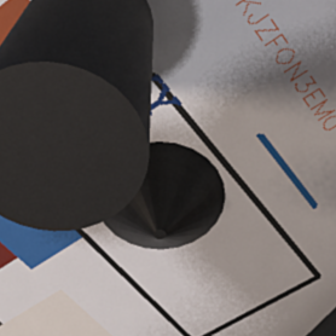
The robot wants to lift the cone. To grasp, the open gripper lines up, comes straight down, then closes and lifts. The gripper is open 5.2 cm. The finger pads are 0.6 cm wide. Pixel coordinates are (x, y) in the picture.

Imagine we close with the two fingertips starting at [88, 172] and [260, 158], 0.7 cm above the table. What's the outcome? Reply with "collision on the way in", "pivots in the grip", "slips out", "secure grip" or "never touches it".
never touches it
